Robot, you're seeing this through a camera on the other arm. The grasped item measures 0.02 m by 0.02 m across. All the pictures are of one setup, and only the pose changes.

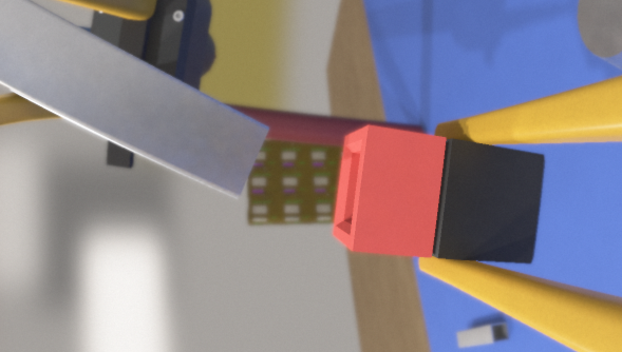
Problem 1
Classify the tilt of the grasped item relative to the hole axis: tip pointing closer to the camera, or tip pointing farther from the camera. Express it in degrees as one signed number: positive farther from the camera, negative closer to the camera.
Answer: +20
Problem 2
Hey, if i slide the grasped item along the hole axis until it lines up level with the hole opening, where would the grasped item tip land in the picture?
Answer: (348, 174)
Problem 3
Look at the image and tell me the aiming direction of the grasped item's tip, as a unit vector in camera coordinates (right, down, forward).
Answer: [0.73, 0.40, 0.55]

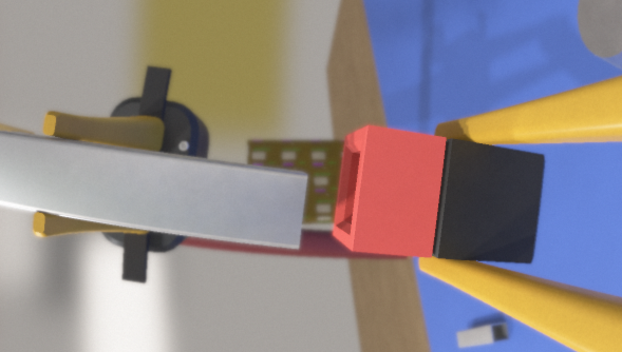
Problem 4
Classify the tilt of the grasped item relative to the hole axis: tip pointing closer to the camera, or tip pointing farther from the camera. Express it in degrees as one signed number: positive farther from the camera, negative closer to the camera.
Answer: 0
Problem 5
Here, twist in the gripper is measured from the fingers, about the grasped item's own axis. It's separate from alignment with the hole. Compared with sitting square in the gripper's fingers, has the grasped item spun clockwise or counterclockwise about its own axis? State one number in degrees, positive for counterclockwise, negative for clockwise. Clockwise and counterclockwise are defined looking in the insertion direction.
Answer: -3
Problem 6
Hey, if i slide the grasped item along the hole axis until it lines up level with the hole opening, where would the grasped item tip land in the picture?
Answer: (341, 212)
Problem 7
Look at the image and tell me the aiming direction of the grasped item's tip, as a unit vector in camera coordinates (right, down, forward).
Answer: [0.95, 0.13, 0.28]
